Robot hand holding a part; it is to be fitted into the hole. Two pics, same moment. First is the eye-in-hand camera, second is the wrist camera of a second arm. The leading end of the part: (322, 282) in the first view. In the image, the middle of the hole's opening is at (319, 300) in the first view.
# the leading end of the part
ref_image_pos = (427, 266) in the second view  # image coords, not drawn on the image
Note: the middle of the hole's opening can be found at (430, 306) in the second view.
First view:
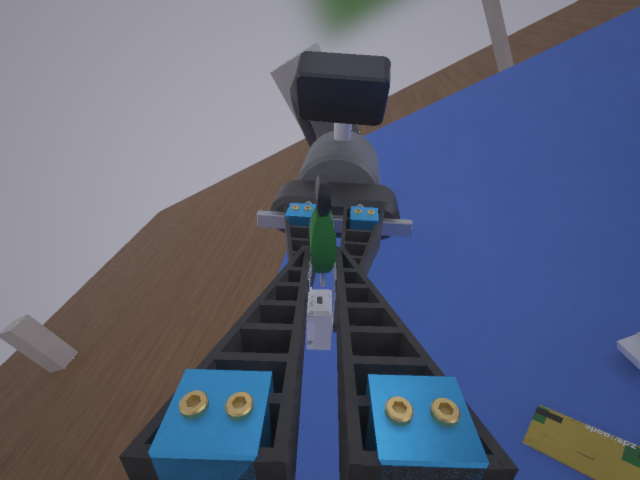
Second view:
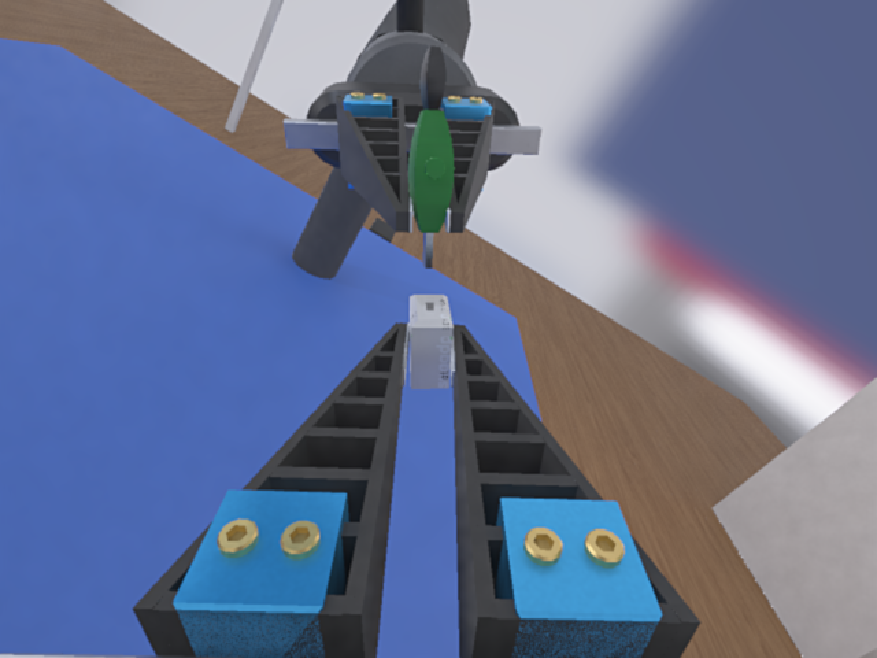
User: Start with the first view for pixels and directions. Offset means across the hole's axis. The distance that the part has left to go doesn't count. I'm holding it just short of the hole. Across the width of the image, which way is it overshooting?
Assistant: To the right.
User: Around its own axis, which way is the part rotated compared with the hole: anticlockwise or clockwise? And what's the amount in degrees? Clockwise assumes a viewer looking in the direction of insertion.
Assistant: Hard to tell from this view: probably between 23.0° clockwise and 12.0° anticlockwise. A closer look or another angle would help.
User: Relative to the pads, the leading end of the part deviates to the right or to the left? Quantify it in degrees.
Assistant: 0.7° right
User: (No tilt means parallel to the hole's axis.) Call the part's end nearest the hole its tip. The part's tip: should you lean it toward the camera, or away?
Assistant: toward
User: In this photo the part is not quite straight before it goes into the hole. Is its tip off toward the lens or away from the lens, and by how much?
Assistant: Away from the lens, 11.7°
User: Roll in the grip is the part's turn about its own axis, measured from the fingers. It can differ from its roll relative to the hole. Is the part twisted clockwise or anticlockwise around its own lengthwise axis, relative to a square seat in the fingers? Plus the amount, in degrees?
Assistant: Unclear from this view: somewhere between 26.0° clockwise and 10.0° anticlockwise. I'd look again from closer, or from another side.
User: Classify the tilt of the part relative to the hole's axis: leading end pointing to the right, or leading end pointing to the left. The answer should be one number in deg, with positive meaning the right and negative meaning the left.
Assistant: 0.7
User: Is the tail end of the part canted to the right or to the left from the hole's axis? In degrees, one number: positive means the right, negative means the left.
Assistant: -0.7
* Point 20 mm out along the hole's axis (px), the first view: (320, 262)
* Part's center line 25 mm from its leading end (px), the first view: (322, 238)
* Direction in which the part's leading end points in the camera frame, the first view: [0.00, 0.74, 0.68]
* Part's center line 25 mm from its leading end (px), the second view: (430, 167)
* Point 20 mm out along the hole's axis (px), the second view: (432, 237)
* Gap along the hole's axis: 11.0 mm
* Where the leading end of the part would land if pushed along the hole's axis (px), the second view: (426, 303)
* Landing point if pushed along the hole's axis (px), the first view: (322, 302)
